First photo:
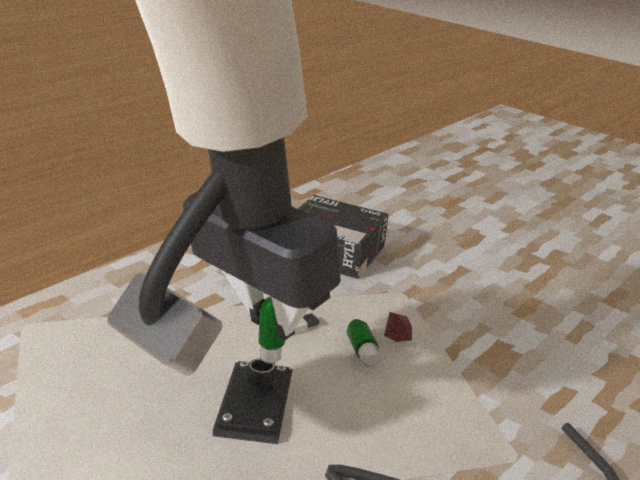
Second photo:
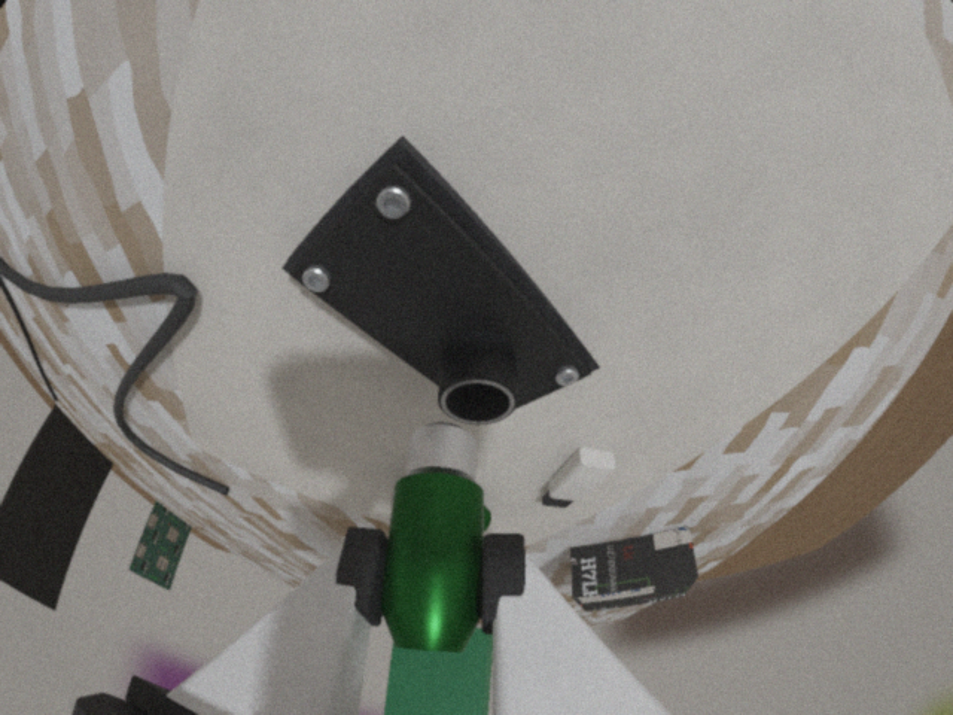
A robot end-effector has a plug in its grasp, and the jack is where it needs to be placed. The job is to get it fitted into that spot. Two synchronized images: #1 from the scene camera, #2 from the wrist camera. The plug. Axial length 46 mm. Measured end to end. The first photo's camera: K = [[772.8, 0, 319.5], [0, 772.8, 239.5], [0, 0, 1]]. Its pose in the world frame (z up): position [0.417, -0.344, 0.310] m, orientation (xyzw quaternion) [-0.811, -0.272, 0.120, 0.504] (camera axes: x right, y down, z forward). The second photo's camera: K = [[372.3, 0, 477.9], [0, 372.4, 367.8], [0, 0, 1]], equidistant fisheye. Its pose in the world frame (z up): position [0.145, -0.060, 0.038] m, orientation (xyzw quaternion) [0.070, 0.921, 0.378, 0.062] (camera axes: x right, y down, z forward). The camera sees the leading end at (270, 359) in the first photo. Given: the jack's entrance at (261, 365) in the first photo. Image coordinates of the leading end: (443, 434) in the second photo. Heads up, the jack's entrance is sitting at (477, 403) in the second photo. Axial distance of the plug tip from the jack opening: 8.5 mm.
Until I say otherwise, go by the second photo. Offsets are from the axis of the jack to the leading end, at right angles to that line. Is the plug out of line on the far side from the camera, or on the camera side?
On the far side from the camera, 1 mm.
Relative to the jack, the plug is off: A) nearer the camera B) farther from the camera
B
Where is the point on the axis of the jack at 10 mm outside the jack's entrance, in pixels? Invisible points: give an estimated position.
(476, 440)
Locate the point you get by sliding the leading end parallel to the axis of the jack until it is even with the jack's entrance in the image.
(446, 404)
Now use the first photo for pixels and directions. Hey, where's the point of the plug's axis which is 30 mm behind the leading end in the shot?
(273, 321)
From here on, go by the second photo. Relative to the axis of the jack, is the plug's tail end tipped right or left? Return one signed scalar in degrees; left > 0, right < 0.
0
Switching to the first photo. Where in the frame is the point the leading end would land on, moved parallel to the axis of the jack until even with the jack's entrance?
(269, 369)
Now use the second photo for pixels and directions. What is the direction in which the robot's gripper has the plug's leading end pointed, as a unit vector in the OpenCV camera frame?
[0.02, -0.74, 0.67]
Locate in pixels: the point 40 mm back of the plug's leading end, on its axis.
(430, 619)
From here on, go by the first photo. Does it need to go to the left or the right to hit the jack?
left
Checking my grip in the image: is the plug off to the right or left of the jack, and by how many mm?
Right, 6 mm
